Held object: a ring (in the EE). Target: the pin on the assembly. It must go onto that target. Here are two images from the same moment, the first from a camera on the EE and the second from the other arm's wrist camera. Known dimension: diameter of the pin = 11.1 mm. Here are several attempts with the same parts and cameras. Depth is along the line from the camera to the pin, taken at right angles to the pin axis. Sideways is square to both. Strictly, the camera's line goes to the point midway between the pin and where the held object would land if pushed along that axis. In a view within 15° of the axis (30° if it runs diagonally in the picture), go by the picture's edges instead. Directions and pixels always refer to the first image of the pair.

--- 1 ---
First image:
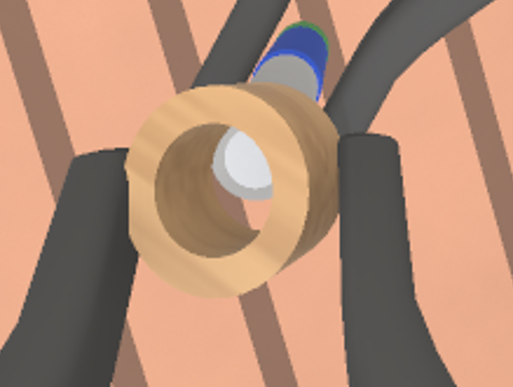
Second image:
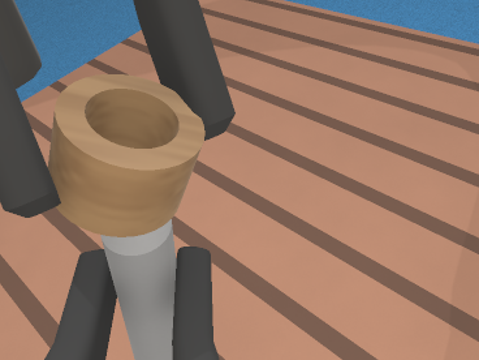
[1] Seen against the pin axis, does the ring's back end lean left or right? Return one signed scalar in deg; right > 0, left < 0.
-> -18

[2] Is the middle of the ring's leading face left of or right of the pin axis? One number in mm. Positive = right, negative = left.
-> 1.4

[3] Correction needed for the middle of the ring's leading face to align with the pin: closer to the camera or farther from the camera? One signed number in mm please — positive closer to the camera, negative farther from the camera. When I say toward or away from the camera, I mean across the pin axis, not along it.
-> -1.3
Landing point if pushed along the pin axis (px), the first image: [271, 150]

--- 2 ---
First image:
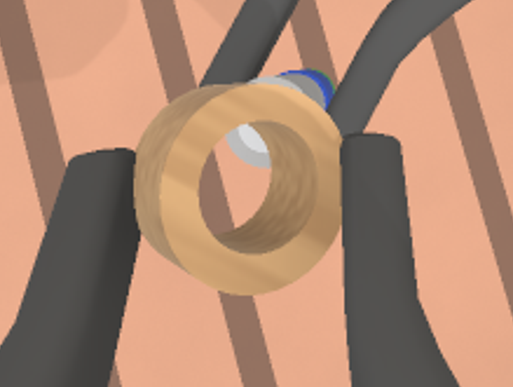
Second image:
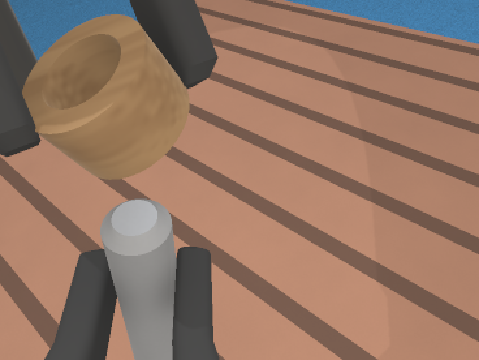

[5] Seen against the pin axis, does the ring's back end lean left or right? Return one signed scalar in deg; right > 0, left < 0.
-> 27

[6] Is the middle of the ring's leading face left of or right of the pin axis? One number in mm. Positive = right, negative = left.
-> -3.4

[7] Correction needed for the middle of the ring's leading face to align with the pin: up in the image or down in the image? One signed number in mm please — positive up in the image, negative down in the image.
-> 4.3
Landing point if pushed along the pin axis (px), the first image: [237, 159]

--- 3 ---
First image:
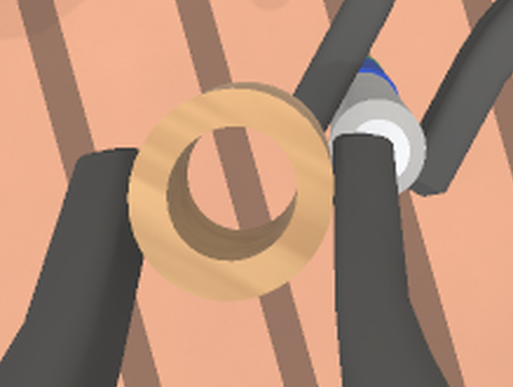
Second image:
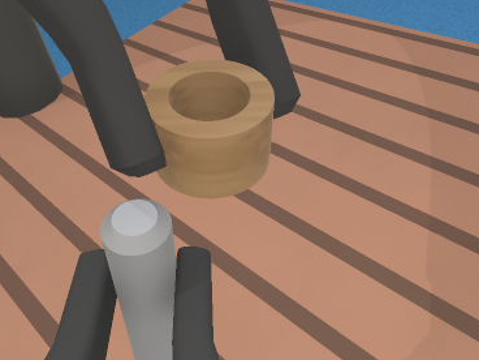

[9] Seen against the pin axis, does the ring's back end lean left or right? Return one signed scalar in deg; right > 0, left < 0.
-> 1

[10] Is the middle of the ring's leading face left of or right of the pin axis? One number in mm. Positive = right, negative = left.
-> -14.3

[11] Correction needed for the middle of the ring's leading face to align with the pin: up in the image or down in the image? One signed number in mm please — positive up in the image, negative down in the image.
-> 1.0
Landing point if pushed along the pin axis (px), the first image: [249, 162]

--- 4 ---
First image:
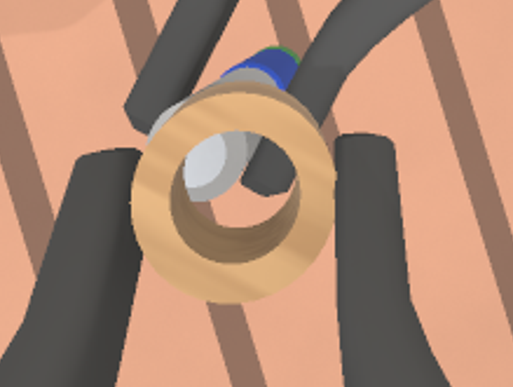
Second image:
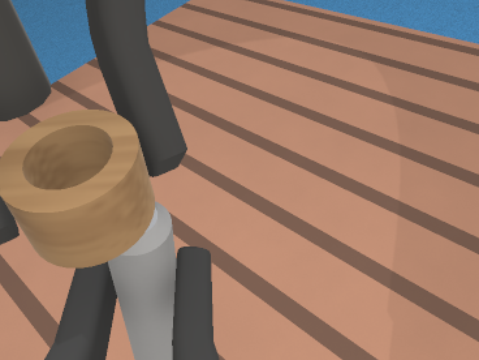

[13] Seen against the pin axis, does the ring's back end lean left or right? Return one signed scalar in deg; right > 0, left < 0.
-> 5

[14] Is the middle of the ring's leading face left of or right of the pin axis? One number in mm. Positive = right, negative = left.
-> 5.5

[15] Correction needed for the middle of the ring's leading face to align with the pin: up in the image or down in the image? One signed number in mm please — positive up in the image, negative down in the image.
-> 1.1
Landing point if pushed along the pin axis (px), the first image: [244, 164]

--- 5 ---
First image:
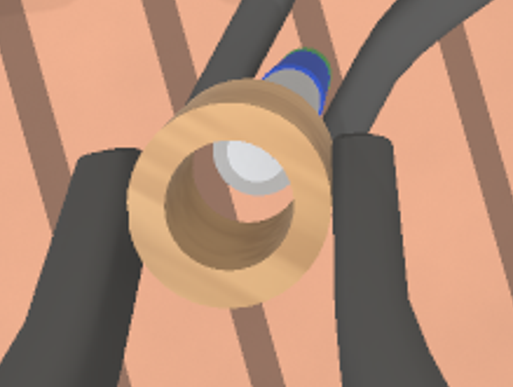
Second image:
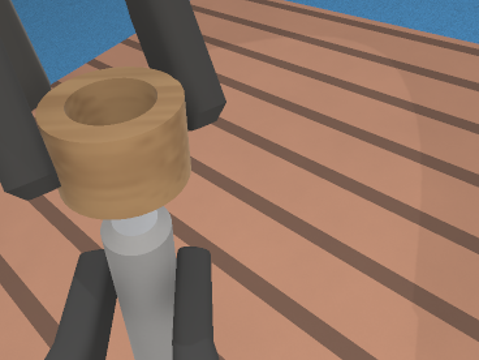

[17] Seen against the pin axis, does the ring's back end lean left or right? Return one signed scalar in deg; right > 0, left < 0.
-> -1

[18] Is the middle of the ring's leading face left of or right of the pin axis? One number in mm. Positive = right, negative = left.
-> 0.0

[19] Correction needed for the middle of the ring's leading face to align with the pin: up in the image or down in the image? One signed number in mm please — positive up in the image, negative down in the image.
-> 0.0
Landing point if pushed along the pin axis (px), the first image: [258, 150]

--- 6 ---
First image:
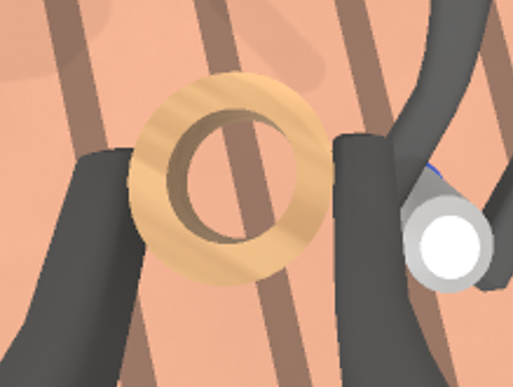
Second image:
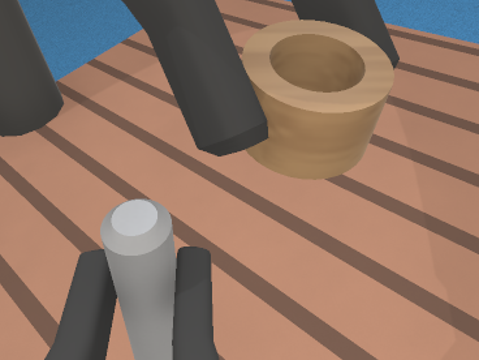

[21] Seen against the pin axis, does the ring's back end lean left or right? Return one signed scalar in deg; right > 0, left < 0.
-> 1

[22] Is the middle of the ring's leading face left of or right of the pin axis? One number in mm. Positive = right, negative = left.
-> -23.1

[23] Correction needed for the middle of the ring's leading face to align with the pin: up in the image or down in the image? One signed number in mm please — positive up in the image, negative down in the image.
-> -9.2
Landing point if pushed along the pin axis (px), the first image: [256, 166]
